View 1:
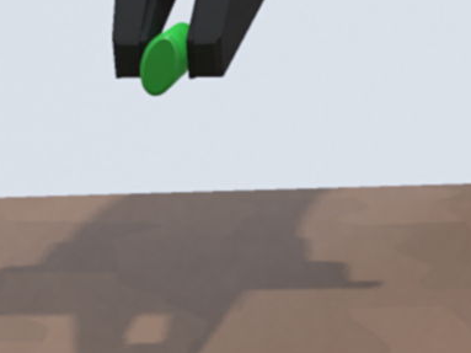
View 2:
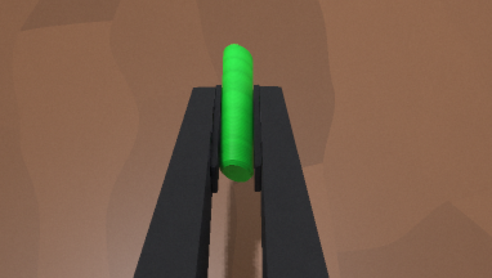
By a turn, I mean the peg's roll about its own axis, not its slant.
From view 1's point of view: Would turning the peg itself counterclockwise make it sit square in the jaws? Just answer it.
yes
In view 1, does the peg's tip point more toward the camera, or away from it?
toward
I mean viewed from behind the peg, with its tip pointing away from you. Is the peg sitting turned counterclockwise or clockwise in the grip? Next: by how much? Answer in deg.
16.4 degrees counterclockwise
